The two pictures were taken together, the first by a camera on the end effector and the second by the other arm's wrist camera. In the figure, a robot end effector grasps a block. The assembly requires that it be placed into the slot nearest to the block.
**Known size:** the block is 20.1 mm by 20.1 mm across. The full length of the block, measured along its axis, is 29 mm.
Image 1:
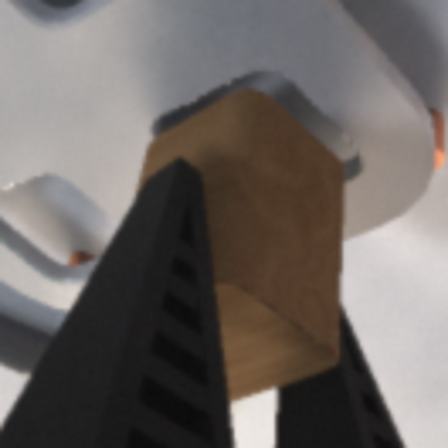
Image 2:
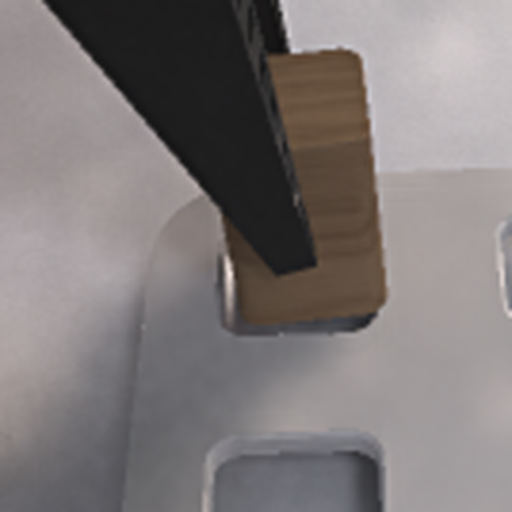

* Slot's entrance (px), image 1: (257, 149)
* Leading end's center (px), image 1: (245, 160)
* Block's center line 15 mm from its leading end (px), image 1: (233, 250)
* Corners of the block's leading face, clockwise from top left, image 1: (137, 147), (253, 79), (355, 171), (239, 228)
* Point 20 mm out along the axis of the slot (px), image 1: (232, 273)
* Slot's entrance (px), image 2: (297, 276)
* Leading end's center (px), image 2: (311, 270)
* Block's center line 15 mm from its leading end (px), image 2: (299, 187)
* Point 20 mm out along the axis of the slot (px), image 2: (287, 165)
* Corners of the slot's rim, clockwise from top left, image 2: (224, 228), (371, 222), (374, 328), (218, 334)
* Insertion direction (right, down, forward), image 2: [0.04, 0.69, 0.73]
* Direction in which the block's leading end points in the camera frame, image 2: [0.09, 0.70, 0.71]
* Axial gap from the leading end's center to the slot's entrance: 0.8 mm
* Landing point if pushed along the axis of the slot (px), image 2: (312, 274)
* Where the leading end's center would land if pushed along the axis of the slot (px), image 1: (246, 156)
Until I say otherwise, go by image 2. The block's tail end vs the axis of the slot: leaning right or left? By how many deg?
3° left
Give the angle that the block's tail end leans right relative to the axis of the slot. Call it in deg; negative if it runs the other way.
-3
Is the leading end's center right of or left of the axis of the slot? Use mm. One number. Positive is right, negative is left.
2.1
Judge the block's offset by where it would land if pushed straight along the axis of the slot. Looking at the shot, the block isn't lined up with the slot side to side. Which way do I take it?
Left
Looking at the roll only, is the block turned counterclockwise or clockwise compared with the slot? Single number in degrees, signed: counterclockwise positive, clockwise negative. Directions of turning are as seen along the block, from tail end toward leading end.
3
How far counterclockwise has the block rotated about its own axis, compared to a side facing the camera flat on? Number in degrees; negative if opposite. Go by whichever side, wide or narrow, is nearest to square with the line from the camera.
-3
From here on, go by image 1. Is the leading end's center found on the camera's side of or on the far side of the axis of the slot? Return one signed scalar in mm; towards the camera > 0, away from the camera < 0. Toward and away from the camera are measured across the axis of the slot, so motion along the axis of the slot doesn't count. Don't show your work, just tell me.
-1.7
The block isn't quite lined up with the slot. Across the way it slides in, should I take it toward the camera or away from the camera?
toward
